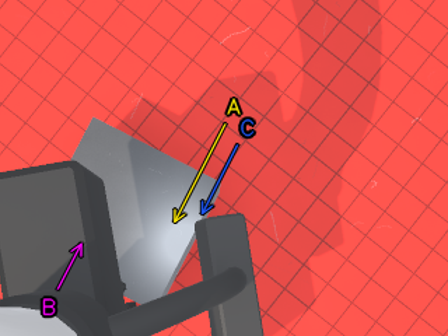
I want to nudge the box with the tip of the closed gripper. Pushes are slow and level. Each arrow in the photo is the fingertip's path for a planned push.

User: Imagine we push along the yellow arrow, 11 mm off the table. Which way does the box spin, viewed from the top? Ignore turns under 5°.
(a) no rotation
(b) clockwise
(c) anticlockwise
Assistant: b

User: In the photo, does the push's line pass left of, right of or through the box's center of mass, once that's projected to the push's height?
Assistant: Right of it

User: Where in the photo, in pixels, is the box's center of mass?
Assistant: (129, 216)

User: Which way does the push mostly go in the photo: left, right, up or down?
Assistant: down

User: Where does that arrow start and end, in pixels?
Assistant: From (225, 123) to (174, 221)
